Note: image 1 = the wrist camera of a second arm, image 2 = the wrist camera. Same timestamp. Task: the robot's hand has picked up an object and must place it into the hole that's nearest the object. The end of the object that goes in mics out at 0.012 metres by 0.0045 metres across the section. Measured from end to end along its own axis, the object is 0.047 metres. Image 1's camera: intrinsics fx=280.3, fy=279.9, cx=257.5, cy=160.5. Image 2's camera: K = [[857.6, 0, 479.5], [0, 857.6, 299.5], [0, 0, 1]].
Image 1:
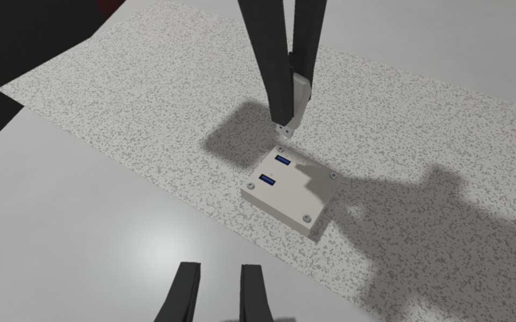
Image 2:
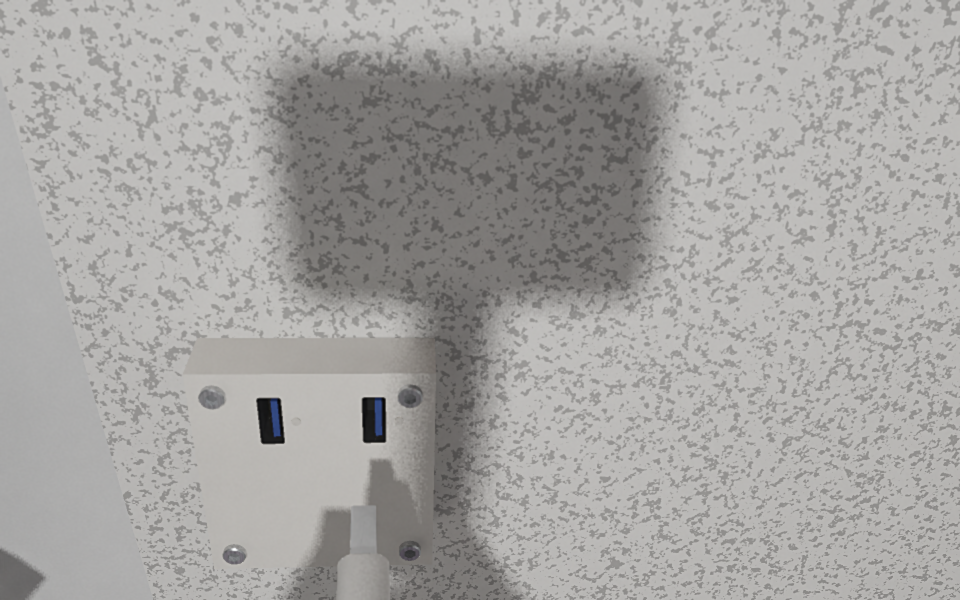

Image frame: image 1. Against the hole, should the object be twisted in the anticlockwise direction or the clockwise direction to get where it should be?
anticlockwise
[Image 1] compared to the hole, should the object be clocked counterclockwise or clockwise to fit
counterclockwise
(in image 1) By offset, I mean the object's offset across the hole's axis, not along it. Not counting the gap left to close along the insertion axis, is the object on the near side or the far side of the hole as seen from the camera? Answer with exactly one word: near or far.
near
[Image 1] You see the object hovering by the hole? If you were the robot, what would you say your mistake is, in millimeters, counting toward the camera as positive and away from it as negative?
+0.6 mm
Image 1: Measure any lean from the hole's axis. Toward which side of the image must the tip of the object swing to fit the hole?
Right
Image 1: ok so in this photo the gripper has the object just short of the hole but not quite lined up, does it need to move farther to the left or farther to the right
farther to the right
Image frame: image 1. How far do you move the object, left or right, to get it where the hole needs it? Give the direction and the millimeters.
0.7 mm right
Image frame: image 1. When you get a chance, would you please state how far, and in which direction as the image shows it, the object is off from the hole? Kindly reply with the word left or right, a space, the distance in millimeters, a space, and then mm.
left 0.7 mm
